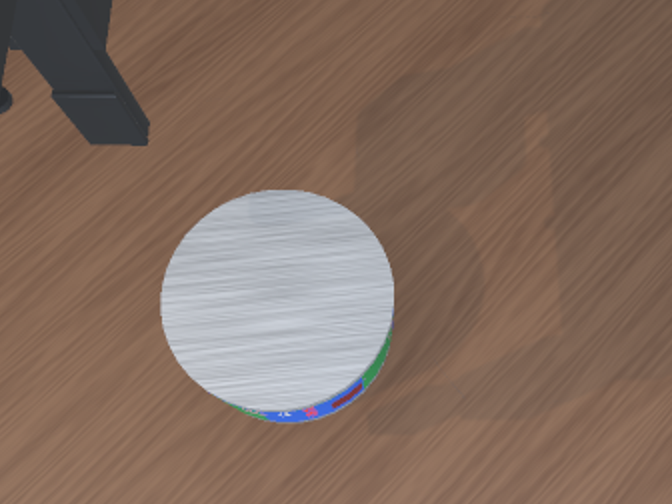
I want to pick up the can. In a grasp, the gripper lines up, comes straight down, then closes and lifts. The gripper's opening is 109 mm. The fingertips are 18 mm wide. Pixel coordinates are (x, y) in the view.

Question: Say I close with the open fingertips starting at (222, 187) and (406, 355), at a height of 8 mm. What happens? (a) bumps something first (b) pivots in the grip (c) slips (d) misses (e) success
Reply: e
